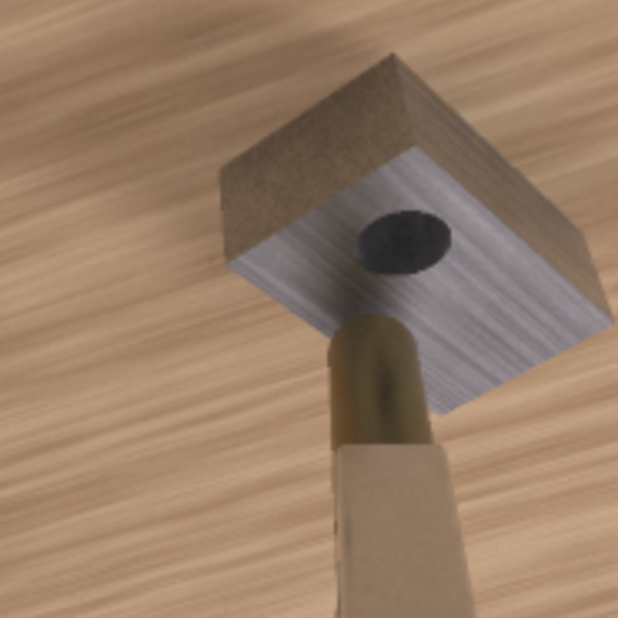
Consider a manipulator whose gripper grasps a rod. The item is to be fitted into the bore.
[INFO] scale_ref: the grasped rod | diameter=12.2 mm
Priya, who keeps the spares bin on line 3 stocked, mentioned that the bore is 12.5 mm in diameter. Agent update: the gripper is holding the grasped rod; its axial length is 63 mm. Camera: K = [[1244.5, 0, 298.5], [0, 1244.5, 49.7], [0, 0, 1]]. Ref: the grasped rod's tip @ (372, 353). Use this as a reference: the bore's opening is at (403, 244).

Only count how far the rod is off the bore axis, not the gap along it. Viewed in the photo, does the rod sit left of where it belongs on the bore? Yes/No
Yes

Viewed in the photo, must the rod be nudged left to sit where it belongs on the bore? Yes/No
No

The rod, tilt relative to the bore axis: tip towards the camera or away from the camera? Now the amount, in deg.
Away, 22 deg

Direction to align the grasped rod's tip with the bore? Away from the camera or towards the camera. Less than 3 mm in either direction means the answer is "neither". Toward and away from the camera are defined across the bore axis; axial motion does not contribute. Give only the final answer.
Towards

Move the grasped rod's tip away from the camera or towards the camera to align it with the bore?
Towards

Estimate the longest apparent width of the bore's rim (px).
97 px

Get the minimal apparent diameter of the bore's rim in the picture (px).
64 px

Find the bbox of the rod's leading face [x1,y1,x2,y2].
[327, 314, 418, 392]

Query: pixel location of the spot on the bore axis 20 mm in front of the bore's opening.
(431, 374)

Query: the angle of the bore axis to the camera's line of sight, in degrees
50 deg

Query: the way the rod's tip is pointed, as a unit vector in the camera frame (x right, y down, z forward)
[0.00, -0.31, 0.95]

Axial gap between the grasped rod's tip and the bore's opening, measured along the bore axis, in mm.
4 mm

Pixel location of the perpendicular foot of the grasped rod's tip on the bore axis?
(408, 265)

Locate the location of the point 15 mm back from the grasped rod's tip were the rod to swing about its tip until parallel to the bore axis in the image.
(390, 452)

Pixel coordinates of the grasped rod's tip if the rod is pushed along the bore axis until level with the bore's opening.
(369, 332)
